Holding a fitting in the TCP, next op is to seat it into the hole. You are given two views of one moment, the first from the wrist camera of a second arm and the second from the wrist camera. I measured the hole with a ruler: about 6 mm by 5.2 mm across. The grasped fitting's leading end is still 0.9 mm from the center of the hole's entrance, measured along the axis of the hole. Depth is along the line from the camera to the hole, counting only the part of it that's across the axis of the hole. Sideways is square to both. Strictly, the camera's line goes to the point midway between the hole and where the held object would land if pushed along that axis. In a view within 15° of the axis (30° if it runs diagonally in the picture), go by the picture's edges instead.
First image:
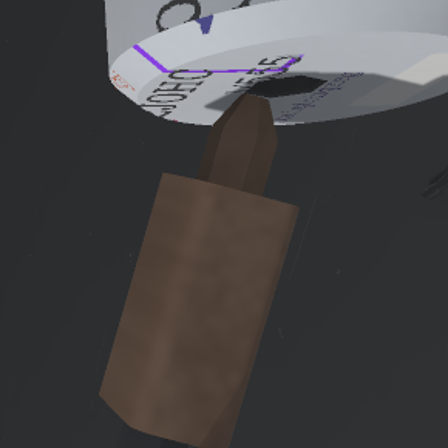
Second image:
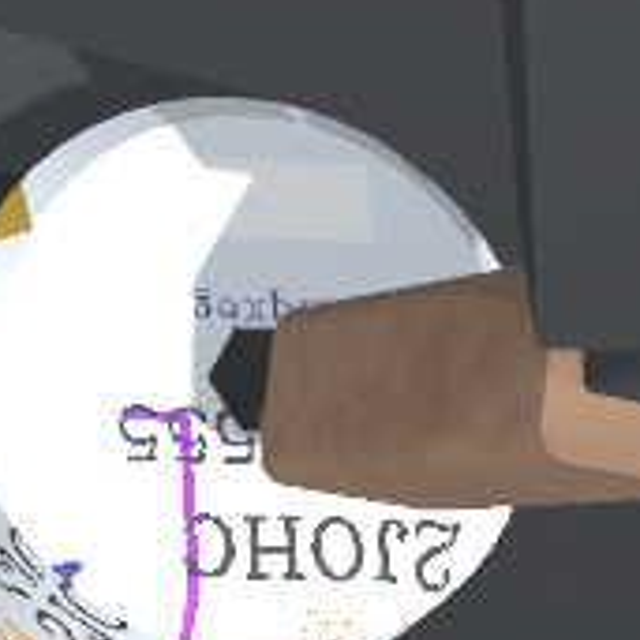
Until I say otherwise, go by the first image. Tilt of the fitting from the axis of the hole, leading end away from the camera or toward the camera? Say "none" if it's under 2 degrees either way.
toward
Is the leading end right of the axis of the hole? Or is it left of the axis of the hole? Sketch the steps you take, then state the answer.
Leading end at [255, 96], hole at [285, 87]
Gap along the axis ≈ 0.9 mm
Pushed straight in, it lands at [254, 86]
Its miss has a component of 30.8 px left
Scale that way ≈ 13.08 px/mm
Offset = 30.8 / 13.08 = 2.4 mm
Answer: left
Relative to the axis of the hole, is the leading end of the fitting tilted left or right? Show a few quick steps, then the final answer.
Leading end at [255, 96]
20 mm back along its center line: [187, 328]
If it were straight, that would be at [277, 342]
The difference has a component of 90.8 px left
At about 13.11 px/mm, that's 90.8 / 13.11 = 6.9 mm
Its back end leans asin(6.9 / 20) = 20° that way, so its leading end points right
Answer: right
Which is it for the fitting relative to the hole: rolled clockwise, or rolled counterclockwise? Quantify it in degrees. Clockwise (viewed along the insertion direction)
clockwise, 4 degrees
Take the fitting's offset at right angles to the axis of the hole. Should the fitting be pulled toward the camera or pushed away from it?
pushed
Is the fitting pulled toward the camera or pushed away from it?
pulled
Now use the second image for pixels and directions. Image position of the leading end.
[274, 422]
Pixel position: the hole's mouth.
[269, 379]
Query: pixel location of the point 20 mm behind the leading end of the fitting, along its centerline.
[531, 391]
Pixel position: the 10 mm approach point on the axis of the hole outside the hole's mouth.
[334, 301]
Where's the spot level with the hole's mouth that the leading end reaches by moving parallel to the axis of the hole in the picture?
[269, 428]
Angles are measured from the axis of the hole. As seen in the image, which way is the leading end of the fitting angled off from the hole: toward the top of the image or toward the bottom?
top
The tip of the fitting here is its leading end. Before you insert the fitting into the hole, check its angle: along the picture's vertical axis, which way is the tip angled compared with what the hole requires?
Up
